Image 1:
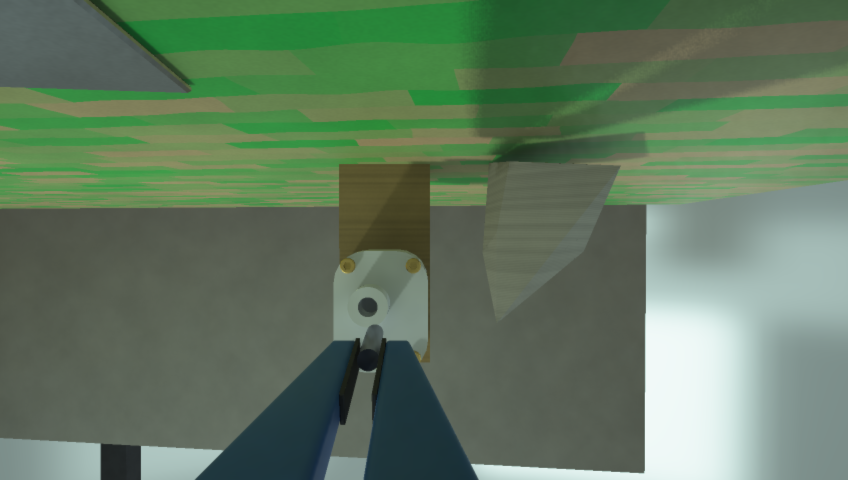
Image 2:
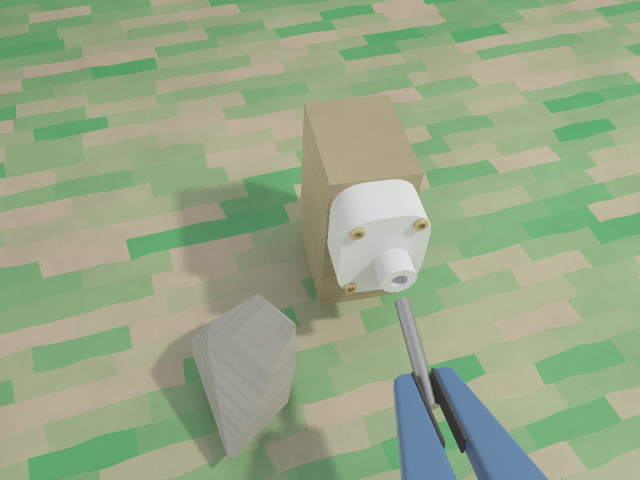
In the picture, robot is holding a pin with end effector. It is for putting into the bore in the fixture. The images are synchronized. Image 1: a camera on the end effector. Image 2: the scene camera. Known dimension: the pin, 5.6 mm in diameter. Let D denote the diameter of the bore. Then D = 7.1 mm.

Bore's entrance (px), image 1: (367, 307)
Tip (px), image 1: (374, 332)
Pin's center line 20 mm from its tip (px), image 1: (372, 344)
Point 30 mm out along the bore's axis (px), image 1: (356, 322)
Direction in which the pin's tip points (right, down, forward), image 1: [-0.06, 0.02, 1.00]
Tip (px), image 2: (401, 301)
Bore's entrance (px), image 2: (399, 281)
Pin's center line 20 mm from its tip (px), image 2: (415, 350)
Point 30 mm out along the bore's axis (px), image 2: (423, 348)
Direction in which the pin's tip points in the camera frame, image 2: [-0.16, -0.79, 0.59]
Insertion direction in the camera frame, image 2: [-0.22, -0.76, 0.61]
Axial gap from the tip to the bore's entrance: 13.3 mm
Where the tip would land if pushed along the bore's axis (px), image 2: (391, 272)
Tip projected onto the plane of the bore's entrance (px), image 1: (378, 325)

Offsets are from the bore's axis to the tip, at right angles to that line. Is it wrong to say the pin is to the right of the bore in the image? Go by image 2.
Yes

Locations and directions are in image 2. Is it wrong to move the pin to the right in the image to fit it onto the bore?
No

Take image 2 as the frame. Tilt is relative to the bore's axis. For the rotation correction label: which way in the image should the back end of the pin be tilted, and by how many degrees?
Right, 4°

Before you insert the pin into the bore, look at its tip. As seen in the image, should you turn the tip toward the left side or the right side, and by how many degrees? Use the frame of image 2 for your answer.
The left side, 4 degrees

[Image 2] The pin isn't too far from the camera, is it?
No, it isn't.

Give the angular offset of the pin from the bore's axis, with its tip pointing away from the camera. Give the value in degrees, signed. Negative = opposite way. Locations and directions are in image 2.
-1

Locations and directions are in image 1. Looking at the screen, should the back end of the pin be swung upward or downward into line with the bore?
downward

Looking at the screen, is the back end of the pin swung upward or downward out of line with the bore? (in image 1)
upward
